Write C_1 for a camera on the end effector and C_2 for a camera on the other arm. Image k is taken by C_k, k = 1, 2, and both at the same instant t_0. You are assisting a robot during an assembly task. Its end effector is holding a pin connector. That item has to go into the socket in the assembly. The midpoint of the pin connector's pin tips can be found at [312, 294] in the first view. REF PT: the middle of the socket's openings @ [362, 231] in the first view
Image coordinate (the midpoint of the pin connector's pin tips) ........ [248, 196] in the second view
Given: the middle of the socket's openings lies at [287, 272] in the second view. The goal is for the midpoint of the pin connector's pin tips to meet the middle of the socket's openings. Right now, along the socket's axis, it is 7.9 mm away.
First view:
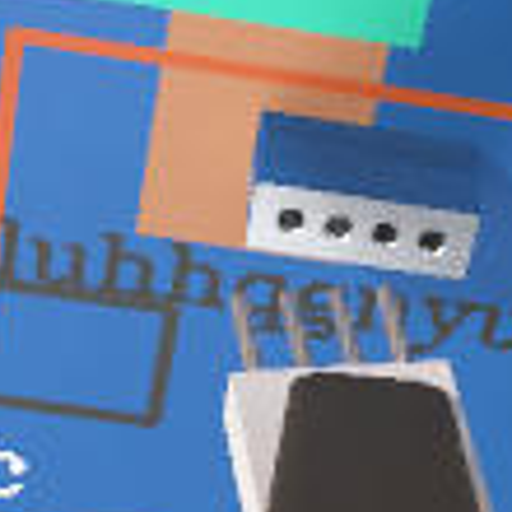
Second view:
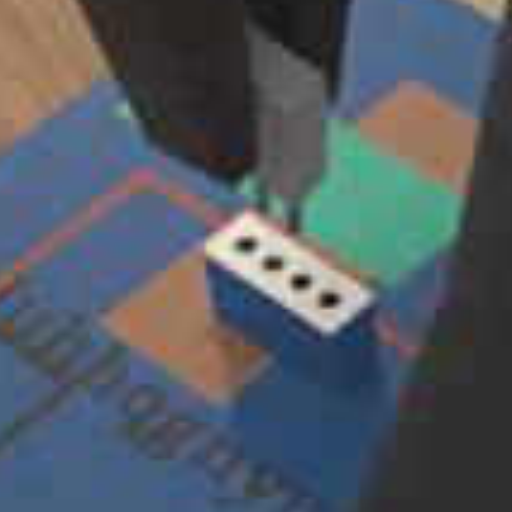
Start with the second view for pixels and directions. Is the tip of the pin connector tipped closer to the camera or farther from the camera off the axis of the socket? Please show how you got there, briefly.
If it were straight, the pin connector would be seen about 45° from end-on
It's seen about 30° from end-on
Its rear end leans 45 - 30 = 15° closer to the camera, so its tip points farther from the camera
Final answer: farther
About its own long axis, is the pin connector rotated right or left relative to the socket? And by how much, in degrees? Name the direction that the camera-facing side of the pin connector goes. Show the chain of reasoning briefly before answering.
Across its tip, its midline runs from [198, 160] to [298, 233]
Matched to the socket, that would run from [201, 158] to [296, 235]
So it's rolled about 3° right
Final answer: right, 3 deg
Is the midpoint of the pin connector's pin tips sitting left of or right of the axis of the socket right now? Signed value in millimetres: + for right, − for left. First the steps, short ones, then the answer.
Tip at [248, 196], socket at [287, 272]
Gap along the axis ≈ 7.9 mm
Pushed straight in, it lands at [257, 256]
Its miss has a component of 27.4 px left
Scale that way ≈ 11.11 px/mm
Offset = 27.4 / 11.11 = 2.5 mm
Final answer: -2.5
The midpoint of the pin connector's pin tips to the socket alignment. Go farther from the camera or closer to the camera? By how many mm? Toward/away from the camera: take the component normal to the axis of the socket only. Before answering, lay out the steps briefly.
The second view: tip at [248, 196], socket at [287, 272]
The first view: tip at [312, 294], socket at [362, 231]
Let g be the gap along the axis, d the offset away from the second view's camera, and s the offset to the right in the second view
s ≈ -2.5 mm
In the second view it looks 7.2 mm out along the axis: 0.68 g + 0.73 d + 0.01 s = 7.2
In the first view it looks 4.4 mm out along the axis: 0.59 g - 0.62 d - 0.52 s = 4.4
Solving: g = 7.9 mm, d = 2.5 mm
Final answer: closer, 2.5 mm
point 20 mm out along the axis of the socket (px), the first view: [362, 410]
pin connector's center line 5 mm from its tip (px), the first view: [325, 347]
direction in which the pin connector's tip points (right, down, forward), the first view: [-0.19, -0.71, 0.67]
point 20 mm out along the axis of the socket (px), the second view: [265, 115]
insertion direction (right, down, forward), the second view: [0.02, 0.72, 0.69]
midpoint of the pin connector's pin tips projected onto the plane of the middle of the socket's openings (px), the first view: [313, 228]
